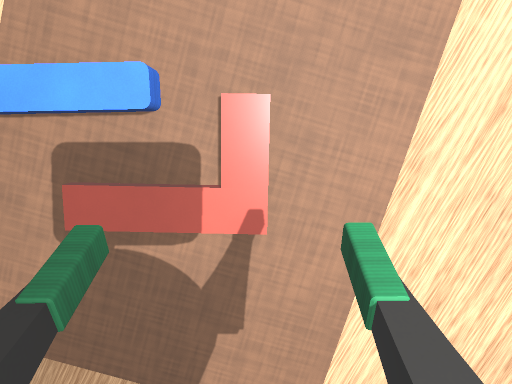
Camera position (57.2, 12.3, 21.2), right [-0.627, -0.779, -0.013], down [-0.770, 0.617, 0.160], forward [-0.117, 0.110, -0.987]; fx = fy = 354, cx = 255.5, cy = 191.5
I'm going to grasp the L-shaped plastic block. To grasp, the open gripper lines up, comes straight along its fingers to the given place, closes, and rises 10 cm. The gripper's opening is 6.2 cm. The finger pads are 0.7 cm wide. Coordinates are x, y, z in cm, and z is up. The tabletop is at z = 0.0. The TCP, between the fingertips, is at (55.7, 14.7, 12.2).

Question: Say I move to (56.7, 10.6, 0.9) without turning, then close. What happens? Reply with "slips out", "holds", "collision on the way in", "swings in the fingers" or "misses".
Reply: collision on the way in
